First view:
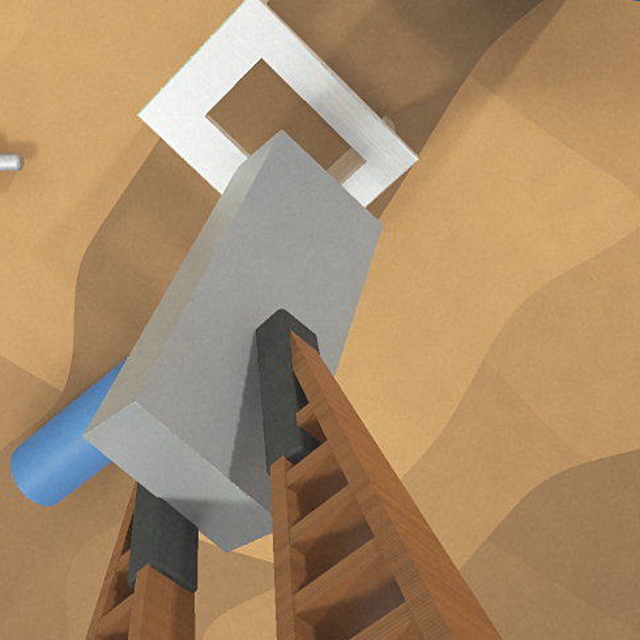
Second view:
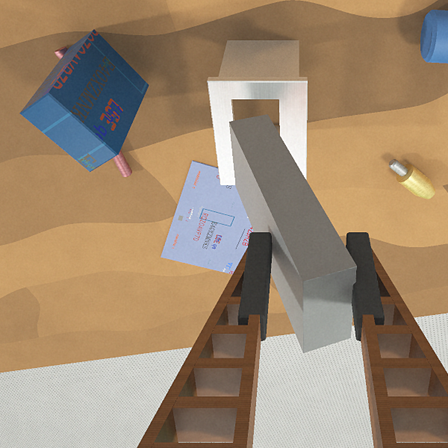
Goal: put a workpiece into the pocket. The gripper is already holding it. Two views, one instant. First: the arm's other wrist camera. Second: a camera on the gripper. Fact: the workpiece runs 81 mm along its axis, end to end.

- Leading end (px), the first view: [310, 195]
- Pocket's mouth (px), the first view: [285, 138]
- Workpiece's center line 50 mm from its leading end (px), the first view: [242, 348]
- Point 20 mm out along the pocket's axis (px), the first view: [280, 162]
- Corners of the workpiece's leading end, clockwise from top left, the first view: [238, 166], [281, 128], [383, 224], [336, 256]
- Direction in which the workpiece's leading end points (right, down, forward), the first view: [0.32, -0.58, 0.75]
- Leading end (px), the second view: [250, 151]
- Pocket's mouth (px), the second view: [257, 134]
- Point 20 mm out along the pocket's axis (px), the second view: [254, 162]
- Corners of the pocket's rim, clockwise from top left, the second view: [231, 99], [279, 99], [280, 165], [237, 165]
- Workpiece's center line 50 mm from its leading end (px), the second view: [292, 237]
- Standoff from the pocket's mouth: 2.4 cm
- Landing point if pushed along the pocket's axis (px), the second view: [255, 116]
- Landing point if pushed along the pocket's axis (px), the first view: [313, 163]

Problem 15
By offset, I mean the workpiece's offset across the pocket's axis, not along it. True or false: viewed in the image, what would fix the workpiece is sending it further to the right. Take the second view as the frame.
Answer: True

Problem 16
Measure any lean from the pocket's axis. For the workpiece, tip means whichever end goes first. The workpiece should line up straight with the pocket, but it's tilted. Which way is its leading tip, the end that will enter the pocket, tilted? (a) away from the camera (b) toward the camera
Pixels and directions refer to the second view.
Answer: a

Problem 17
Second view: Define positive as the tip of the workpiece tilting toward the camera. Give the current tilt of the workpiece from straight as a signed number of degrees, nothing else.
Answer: -5

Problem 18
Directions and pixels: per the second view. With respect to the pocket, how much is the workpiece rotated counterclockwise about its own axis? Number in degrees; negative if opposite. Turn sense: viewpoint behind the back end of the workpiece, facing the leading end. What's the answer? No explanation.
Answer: 0

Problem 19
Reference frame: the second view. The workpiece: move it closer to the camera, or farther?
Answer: Farther

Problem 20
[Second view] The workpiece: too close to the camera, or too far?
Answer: Too close

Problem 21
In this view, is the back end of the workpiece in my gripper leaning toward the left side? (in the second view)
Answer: No
